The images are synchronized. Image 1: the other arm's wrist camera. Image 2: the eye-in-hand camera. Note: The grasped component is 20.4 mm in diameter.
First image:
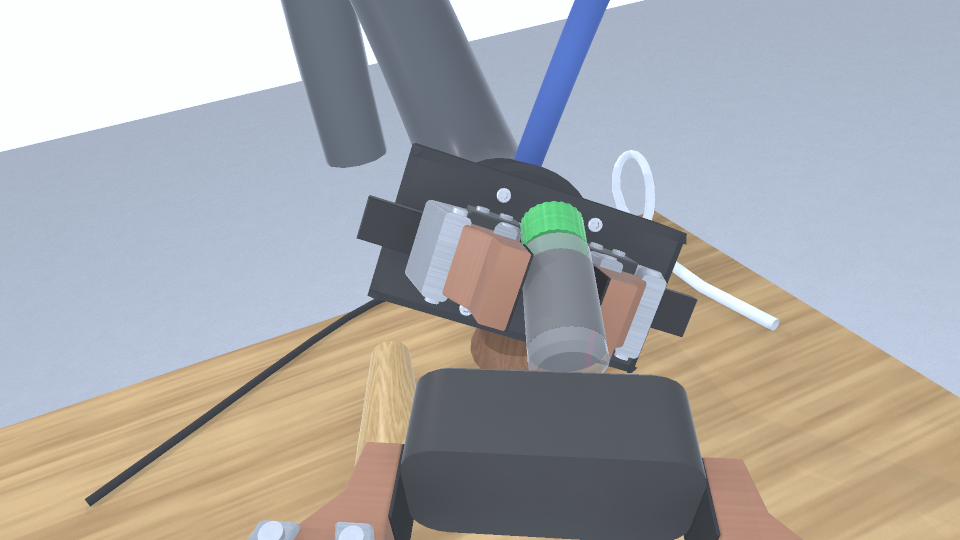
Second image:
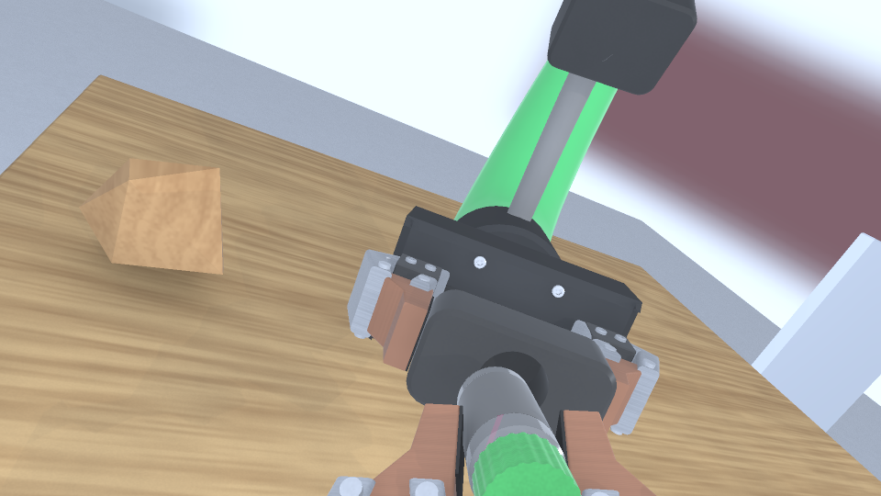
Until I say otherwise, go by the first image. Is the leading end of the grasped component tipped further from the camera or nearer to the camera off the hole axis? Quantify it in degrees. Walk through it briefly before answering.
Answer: Leading end at (569, 370)
50 mm back along its center line: (552, 231)
If it were straight, that would be at (563, 246)
The difference has a component of 16.5 px nearer to the camera
At about 2.57 px/mm, that's 16.5 / 2.57 = 6.4 mm
Its rear end leans asin(6.4 / 50) = 7° that way, so its leading end points further from the camera
Final answer: further, 7°
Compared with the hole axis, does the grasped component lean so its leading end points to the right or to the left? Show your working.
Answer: Leading end at (569, 370)
50 mm back along its center line: (552, 231)
If it were straight, that would be at (563, 246)
The difference has a component of 10.9 px to the left
At about 3.26 px/mm, that's 10.9 / 3.26 = 3.3 mm
Its rear end leans asin(3.3 / 50) = 4° that way, so its leading end points to the right
Final answer: right
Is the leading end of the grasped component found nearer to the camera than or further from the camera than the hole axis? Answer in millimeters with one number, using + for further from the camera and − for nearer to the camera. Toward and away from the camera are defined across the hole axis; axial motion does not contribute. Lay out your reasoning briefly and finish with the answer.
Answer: The first image: leading end at (569, 370), hole at (546, 410)
The second image: leading end at (493, 400), hole at (512, 385)
Let g be the gap along the axis, d the offset away from the first image's camera, and s the offset to the right in the first image
s ≈ 5.9 mm
In the first image it looks 9.8 mm out along the axis: 0.81 g - 0.59 d + 0.01 s = 9.8
In the second image it looks 3.5 mm out along the axis: 0.43 g + 0.78 d - 0.46 s = 3.5
Solving: g = 12.7 mm, d = 1.0 mm
Final answer: 1.0
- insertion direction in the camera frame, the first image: [-0.08, 0.65, -0.76]
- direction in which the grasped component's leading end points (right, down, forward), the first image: [0.00, 0.74, -0.67]
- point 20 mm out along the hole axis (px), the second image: (515, 419)
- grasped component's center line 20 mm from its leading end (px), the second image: (504, 432)
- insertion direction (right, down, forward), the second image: [0.08, -0.20, 0.98]
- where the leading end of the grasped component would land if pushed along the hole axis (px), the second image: (492, 380)
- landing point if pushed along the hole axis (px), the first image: (571, 412)
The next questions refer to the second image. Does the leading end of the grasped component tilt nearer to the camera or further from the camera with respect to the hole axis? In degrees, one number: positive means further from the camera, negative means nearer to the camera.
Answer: 5
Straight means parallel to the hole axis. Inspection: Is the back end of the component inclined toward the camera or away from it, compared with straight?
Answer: The back end is inclined 5° toward the camera.
